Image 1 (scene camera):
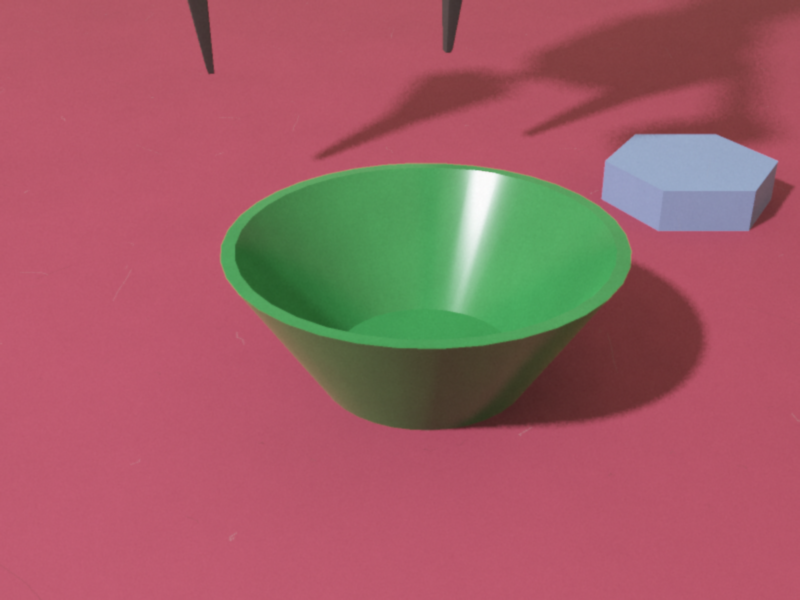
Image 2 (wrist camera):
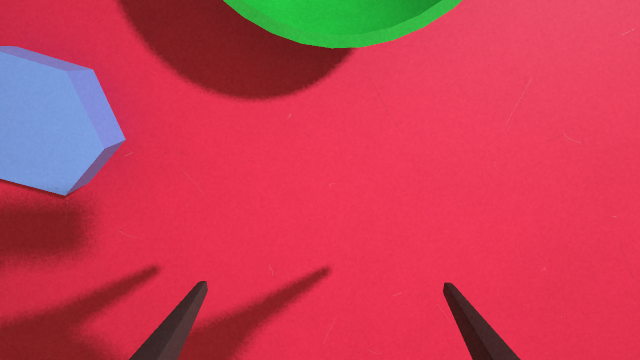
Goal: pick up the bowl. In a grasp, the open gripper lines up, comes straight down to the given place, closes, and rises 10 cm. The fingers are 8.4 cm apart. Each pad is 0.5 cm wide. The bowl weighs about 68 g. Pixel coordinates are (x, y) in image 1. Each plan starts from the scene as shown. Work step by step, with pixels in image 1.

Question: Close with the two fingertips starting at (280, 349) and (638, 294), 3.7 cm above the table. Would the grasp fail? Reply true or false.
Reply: Way in: clear.
The fingers overlap it by 0.2 cm from their tips.
They meet a corner or a slope.
That's too steep for friction to hold.
Answer: true

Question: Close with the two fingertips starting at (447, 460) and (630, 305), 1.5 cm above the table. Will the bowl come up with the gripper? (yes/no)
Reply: Way in: clear.
The fingers overlap it by 2.4 cm from their tips.
They meet a corner or a slope.
That's too steep for friction to hold.
Answer: no
